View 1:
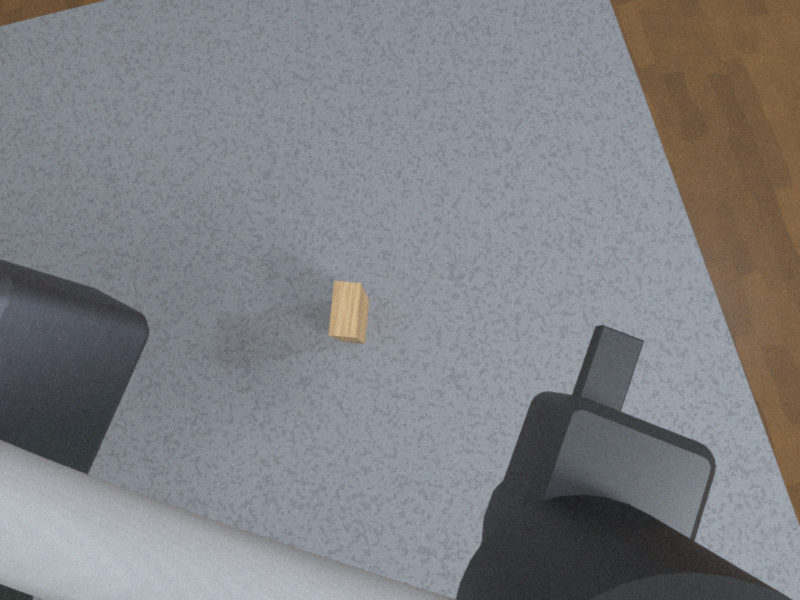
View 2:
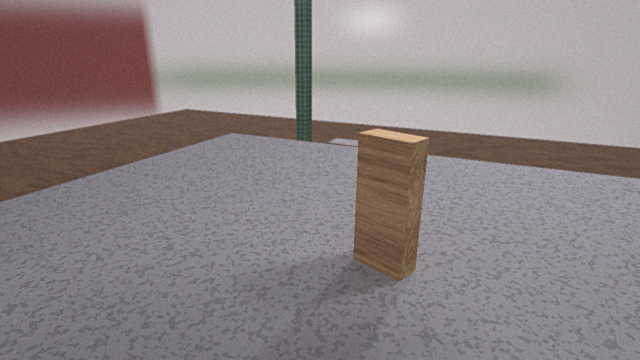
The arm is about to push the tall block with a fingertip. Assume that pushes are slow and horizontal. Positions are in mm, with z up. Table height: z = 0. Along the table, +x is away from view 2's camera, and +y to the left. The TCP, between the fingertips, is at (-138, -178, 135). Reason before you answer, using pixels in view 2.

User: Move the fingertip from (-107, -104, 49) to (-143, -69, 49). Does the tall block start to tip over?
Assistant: Center of mass: (387, 203)
Path: (434, 157) to (379, 178)
The push is 49 mm up, and the edge of the base is 7 mm past the center of mass.
Tipping takes table friction over about 0.1, and most tables have more.
Answer: Yes
